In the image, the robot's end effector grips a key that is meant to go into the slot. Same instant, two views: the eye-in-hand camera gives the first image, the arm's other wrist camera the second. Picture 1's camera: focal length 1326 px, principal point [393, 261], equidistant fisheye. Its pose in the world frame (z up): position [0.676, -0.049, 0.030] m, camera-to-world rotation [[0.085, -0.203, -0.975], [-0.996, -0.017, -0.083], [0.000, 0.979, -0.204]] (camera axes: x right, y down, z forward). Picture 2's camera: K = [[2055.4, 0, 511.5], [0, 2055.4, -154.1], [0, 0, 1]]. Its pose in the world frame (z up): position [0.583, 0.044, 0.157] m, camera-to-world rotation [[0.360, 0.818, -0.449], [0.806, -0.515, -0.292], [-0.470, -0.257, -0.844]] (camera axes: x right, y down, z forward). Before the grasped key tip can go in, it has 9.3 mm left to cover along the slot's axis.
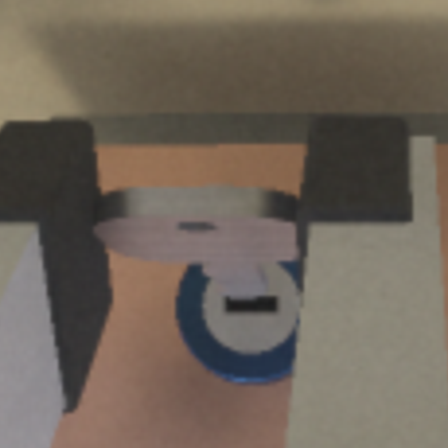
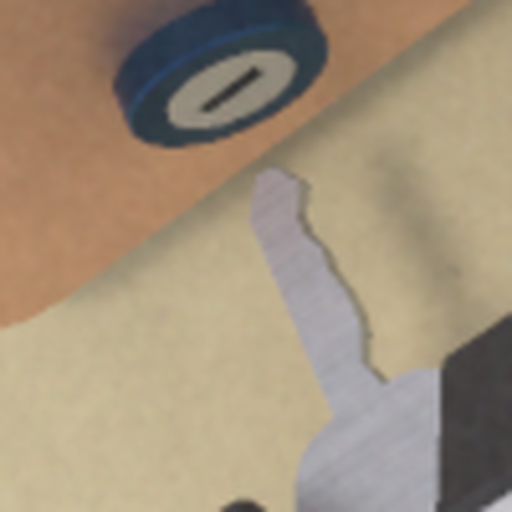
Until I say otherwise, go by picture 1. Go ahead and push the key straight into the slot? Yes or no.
Yes. It's lined up and straight, so push it straight in.

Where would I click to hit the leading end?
[243, 290]

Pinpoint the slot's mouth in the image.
[251, 304]

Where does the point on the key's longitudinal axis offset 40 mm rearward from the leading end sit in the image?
[196, 211]

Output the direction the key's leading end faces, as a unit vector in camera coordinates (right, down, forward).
[0.00, 0.21, 0.98]

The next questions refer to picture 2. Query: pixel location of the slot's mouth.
[231, 90]

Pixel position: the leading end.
[269, 173]

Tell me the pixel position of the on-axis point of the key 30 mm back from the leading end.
[401, 473]

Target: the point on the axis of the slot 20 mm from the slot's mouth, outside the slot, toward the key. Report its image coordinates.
[312, 275]

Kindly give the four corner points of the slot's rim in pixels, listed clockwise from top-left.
[196, 109], [252, 66], [267, 70], [210, 112]

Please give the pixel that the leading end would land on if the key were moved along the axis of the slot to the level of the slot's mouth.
[232, 90]

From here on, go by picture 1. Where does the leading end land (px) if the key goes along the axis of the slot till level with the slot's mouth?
[251, 303]

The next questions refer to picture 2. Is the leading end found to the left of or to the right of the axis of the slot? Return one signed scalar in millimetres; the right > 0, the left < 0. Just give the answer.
0.1
